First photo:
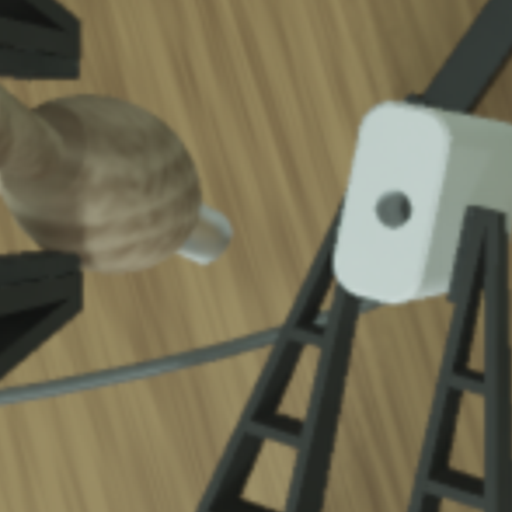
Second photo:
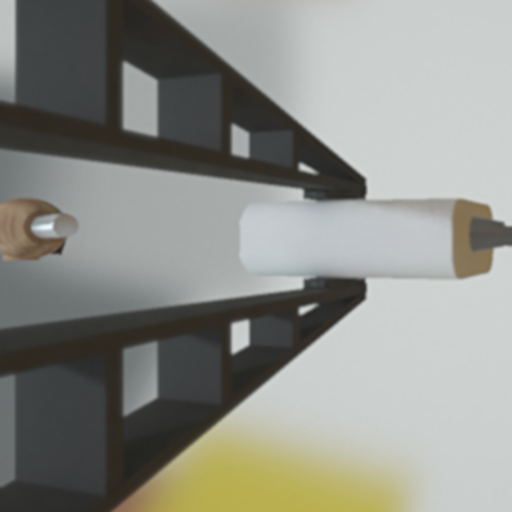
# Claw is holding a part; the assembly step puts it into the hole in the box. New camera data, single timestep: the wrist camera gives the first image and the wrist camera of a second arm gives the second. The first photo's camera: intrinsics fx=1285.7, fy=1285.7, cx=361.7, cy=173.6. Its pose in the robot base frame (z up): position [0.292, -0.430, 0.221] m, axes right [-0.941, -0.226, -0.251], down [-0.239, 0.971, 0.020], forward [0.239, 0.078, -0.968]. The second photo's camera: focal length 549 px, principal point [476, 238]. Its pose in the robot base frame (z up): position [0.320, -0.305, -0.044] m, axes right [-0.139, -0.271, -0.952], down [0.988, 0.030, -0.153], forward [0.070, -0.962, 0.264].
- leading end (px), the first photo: [208, 236]
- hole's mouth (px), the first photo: [393, 209]
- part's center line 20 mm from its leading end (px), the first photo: [112, 189]
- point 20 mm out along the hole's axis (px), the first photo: [340, 210]
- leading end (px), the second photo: [65, 225]
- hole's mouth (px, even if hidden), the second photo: [282, 234]
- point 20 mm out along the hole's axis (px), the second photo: [206, 234]
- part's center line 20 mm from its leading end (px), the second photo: [29, 228]
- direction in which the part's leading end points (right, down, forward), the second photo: [0.86, -0.03, -0.51]
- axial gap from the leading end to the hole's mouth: 60.0 mm
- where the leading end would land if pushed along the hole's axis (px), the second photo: [276, 223]
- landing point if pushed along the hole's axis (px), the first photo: [405, 225]
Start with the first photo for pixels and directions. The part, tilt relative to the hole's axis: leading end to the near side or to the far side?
far side
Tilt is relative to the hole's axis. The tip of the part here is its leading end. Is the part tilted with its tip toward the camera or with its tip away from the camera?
It's tilted 2° with its tip away from the camera.
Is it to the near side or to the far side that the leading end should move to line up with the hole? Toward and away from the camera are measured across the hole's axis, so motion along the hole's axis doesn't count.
far side
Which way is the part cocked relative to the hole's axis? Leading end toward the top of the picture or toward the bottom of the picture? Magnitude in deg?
15° down
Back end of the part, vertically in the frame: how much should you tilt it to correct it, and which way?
15°, down
